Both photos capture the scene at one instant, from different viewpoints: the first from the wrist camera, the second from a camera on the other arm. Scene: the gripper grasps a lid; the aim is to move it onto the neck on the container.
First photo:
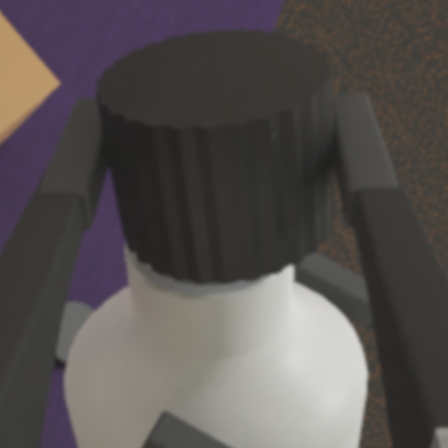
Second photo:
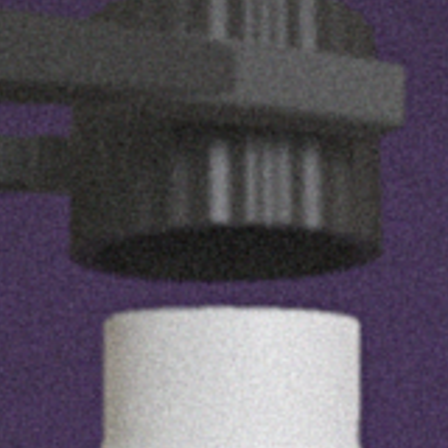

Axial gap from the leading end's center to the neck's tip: 7.6 mm
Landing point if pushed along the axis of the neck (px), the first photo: (228, 248)
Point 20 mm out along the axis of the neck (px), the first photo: (205, 151)
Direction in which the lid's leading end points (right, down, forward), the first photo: [0.07, 0.86, 0.51]
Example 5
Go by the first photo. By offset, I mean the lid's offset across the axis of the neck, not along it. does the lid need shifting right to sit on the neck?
no
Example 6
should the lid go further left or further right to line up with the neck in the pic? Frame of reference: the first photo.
further left
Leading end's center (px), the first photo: (228, 216)
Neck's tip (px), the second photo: (232, 319)
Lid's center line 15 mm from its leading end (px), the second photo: (225, 143)
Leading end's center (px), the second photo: (226, 256)
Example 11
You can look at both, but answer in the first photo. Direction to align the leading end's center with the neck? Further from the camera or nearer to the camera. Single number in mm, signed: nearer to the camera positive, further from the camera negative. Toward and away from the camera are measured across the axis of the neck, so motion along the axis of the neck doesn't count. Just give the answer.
-2.5
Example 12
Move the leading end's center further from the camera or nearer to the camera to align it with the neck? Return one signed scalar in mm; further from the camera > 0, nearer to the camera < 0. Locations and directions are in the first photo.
2.5
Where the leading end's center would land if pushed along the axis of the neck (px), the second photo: (225, 316)
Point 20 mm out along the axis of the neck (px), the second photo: (234, 168)
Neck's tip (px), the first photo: (209, 241)
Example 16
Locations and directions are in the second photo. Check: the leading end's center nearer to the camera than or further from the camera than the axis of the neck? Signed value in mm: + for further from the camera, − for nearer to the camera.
-4.4
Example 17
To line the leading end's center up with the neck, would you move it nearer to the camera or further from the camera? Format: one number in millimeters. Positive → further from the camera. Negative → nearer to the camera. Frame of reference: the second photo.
4.4
